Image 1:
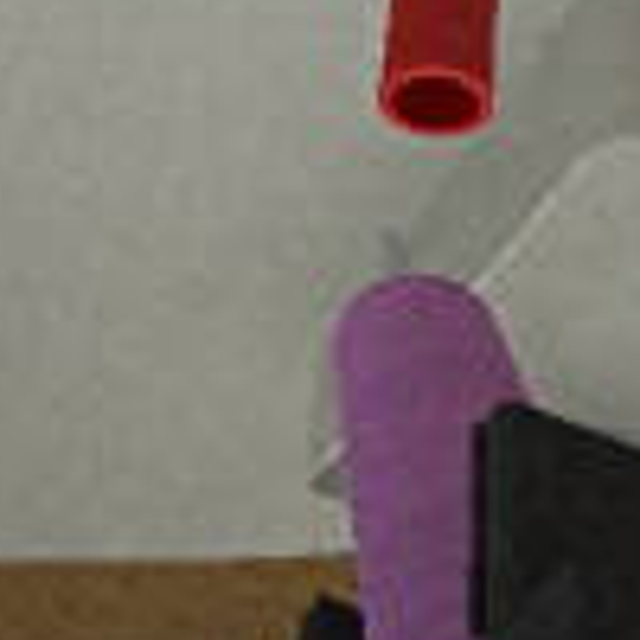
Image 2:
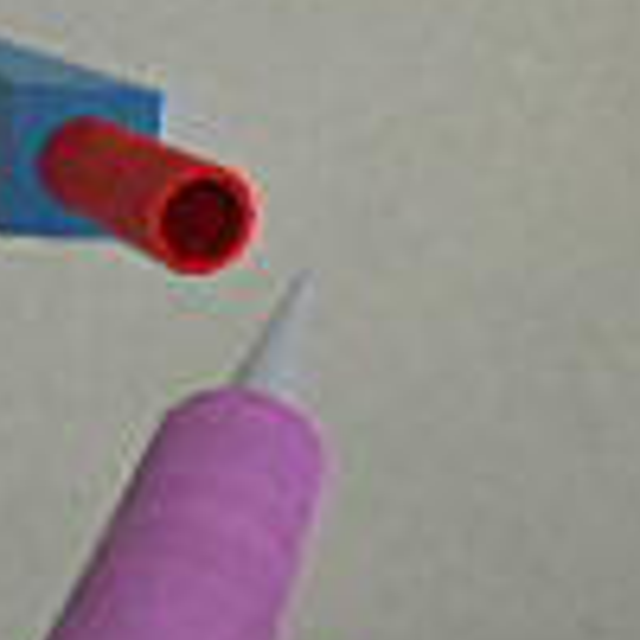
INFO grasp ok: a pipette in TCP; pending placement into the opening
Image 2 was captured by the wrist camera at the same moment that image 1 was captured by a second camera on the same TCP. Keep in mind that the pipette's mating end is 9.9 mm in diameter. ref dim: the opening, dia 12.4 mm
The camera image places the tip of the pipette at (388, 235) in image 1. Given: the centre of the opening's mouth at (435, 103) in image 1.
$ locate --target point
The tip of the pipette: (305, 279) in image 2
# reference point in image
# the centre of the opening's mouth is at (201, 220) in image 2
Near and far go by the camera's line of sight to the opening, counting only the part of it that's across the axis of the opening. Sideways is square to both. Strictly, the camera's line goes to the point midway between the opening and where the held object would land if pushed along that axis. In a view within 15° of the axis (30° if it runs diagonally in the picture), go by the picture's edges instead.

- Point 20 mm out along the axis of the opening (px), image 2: (270, 251)
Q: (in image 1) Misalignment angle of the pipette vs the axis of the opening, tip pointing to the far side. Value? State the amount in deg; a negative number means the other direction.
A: 39
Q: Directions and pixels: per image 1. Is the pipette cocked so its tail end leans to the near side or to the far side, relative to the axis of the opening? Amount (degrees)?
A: Near side, 39 deg
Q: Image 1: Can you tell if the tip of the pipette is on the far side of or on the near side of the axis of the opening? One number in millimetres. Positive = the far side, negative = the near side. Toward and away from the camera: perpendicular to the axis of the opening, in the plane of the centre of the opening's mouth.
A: 1.3
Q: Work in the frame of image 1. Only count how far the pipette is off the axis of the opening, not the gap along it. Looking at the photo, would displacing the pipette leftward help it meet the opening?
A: No
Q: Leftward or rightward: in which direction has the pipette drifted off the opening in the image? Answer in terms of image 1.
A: Leftward
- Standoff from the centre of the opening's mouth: 22.9 mm
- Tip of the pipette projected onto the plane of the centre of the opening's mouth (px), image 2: (223, 242)
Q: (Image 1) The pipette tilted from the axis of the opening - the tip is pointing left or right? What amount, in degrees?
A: Left, 6 deg
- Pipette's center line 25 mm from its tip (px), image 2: (268, 377)
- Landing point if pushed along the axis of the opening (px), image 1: (401, 106)
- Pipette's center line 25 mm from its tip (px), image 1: (403, 296)
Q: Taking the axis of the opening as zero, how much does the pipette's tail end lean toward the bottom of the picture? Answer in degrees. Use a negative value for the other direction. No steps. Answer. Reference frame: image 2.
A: 27
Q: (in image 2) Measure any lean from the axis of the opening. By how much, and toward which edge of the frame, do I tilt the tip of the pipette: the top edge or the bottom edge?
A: 27° toward the bottom edge
